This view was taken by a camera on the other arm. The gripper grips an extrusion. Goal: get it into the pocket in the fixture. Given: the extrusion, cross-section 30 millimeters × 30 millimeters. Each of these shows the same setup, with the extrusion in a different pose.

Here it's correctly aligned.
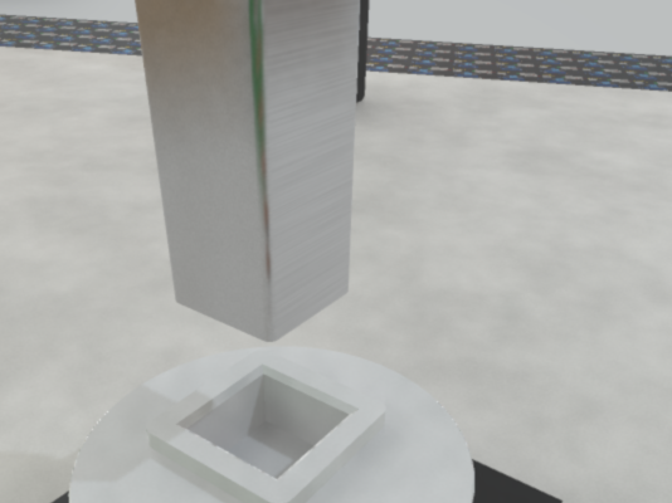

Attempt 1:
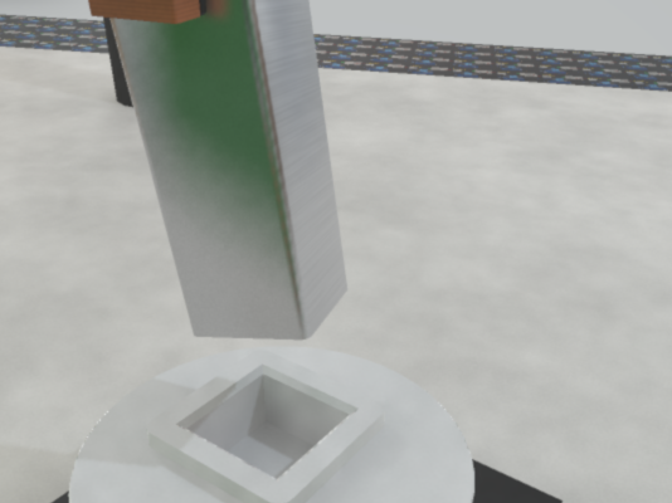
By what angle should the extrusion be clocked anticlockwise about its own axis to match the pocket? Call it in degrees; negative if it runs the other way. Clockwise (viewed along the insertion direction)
-17
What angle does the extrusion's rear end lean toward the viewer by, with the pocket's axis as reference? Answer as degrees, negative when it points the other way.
-8
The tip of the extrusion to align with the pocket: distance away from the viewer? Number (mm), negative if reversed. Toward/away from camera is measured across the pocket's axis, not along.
-2.9
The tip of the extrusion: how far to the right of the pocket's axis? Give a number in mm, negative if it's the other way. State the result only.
2.2
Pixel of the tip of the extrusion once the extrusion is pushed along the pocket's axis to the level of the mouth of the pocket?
(277, 409)

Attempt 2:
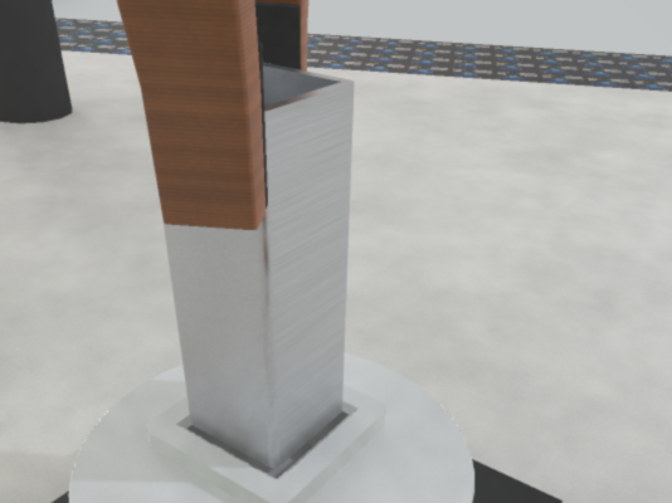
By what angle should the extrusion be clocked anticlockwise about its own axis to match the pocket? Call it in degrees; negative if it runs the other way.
0
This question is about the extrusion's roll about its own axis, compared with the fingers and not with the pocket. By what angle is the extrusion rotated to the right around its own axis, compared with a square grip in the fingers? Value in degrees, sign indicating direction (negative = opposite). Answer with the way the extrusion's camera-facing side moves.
-29
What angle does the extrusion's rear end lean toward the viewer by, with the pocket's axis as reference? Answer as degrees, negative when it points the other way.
0
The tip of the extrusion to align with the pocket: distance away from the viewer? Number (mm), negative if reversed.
-0.3
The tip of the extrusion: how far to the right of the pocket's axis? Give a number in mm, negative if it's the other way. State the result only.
-0.3
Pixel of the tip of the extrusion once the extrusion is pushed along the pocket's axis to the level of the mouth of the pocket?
(267, 415)
